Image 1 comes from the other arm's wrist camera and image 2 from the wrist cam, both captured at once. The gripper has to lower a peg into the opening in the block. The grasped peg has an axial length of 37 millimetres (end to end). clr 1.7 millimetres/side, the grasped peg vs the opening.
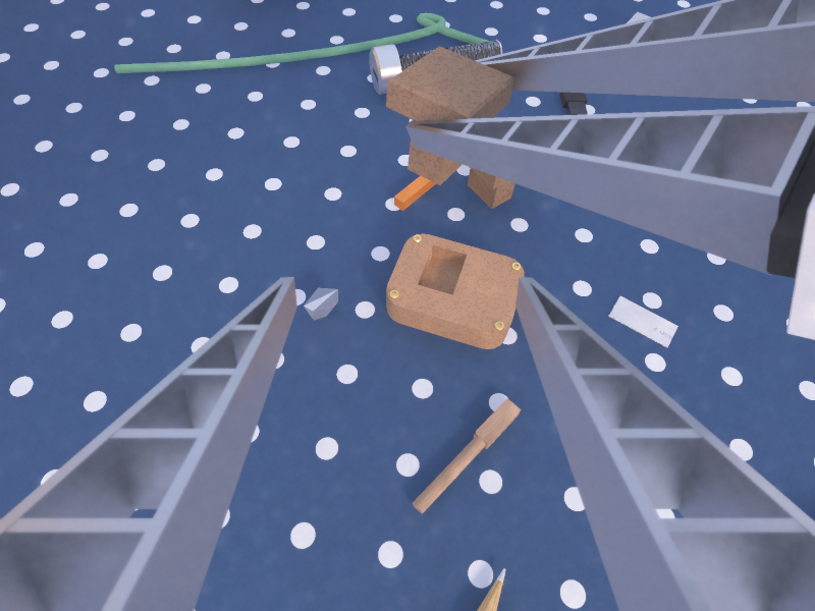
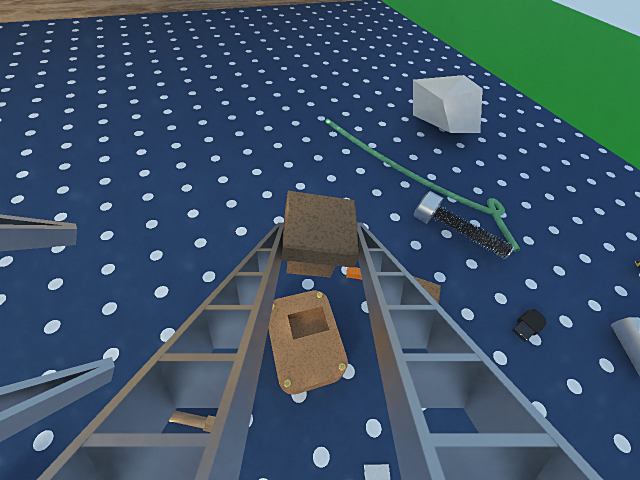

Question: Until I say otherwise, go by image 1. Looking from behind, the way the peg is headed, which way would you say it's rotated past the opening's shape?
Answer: Clockwise.

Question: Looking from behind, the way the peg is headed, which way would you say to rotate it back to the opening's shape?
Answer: Counterclockwise.

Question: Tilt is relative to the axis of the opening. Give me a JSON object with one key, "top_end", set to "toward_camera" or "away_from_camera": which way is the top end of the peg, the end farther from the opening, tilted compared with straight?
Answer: {"top_end": "away_from_camera"}

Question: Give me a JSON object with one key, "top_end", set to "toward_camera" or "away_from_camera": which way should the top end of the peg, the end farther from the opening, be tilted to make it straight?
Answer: {"top_end": "toward_camera"}

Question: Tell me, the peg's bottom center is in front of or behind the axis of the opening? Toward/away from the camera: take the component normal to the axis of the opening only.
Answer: behind

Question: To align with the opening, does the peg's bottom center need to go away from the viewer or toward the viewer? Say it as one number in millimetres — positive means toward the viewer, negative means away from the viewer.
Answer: +1

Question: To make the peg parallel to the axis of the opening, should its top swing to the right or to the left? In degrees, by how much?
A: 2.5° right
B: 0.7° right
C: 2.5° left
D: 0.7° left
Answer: C

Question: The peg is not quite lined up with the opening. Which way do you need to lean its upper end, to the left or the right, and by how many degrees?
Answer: To the left, 2.5°

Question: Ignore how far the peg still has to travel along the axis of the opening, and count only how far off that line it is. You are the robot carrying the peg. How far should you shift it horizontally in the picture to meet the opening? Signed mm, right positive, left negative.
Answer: +8 mm

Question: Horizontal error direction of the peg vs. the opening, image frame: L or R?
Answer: L
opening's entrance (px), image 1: (442, 269)
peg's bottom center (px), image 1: (439, 163)
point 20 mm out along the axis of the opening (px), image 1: (446, 246)
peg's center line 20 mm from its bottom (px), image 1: (446, 120)
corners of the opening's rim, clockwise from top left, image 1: (433, 244), (467, 254), (452, 295), (417, 284)
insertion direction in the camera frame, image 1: [-0.02, 0.51, 0.86]
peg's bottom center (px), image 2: (308, 263)
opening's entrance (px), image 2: (308, 322)
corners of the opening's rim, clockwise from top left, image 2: (287, 314), (322, 306), (329, 329), (293, 339)
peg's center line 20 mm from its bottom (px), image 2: (315, 242)
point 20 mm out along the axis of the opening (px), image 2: (309, 312)
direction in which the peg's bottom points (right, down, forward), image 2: [-0.20, 0.59, 0.78]
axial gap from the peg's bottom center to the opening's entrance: 73 mm
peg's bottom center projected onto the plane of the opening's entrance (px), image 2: (305, 312)
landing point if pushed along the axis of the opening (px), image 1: (428, 265)
